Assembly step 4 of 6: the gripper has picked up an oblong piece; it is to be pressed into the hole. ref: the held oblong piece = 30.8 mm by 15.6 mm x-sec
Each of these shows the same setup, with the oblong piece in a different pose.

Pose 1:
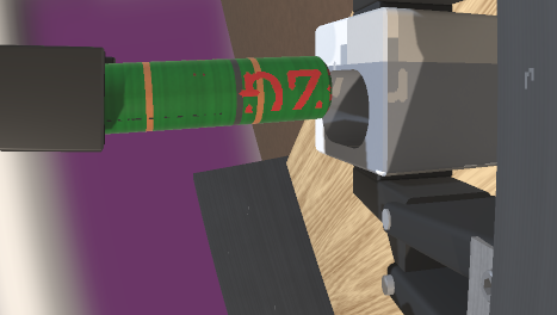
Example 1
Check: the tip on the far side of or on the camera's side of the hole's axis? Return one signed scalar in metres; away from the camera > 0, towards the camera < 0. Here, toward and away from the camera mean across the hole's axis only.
0.001
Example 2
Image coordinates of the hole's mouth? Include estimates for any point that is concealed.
(342, 107)
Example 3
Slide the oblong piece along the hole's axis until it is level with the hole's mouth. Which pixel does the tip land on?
(340, 86)

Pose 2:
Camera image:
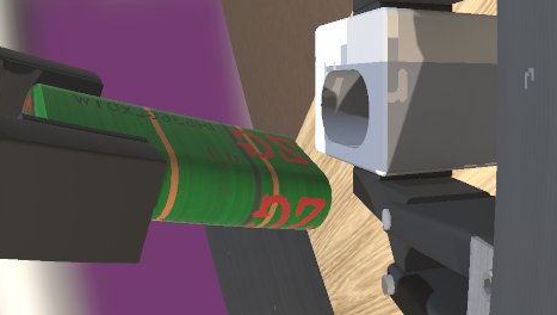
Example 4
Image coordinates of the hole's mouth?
(342, 107)
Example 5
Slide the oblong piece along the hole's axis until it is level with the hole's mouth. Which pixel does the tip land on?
(343, 178)

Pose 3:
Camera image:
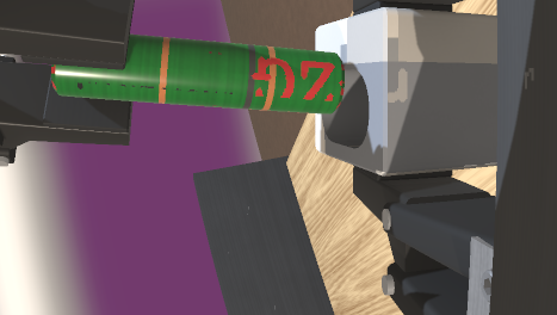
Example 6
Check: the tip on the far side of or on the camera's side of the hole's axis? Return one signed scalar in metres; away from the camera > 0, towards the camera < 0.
0.002
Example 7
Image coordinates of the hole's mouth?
(342, 107)
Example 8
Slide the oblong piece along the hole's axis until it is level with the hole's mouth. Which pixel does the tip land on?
(339, 84)

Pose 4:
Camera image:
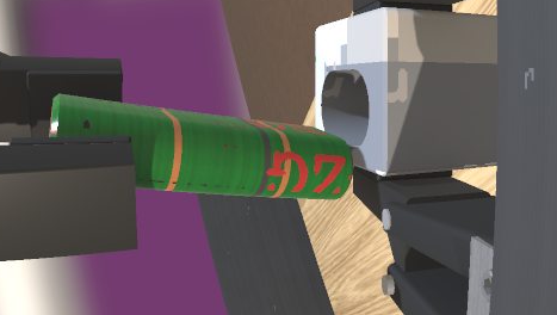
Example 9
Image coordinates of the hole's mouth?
(342, 107)
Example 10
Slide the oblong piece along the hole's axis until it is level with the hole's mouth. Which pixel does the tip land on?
(344, 160)

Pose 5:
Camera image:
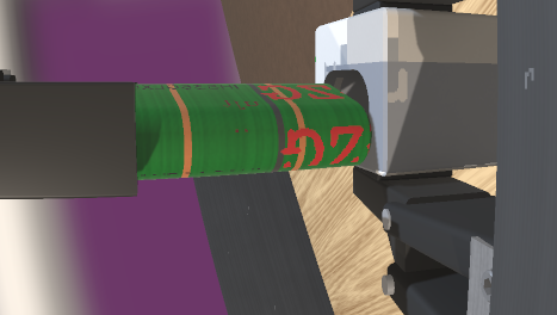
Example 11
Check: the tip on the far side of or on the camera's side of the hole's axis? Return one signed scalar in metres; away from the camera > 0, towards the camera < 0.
-0.005
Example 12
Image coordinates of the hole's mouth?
(342, 107)
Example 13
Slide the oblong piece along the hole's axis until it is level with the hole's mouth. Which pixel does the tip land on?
(350, 122)

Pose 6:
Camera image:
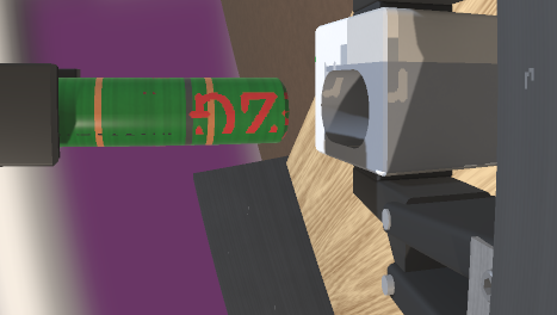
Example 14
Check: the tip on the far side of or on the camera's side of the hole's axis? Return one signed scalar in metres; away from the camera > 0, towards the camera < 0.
0.000
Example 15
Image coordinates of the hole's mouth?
(342, 107)
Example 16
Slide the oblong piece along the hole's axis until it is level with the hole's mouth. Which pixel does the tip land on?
(342, 107)

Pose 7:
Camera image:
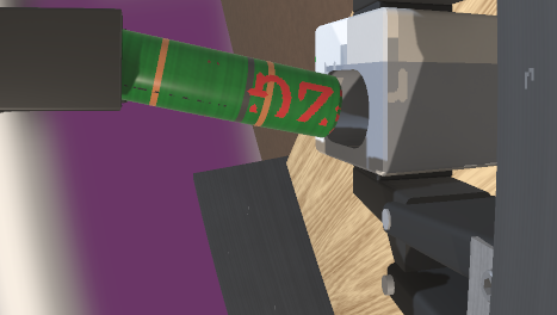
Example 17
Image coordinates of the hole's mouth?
(342, 107)
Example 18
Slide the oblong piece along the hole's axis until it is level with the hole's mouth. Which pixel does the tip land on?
(342, 105)

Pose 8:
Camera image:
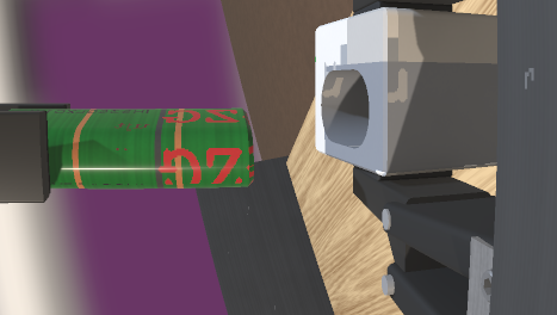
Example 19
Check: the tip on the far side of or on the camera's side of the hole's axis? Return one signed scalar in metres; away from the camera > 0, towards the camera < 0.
0.007
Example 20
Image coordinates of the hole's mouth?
(342, 107)
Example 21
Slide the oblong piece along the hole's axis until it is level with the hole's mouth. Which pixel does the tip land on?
(334, 142)
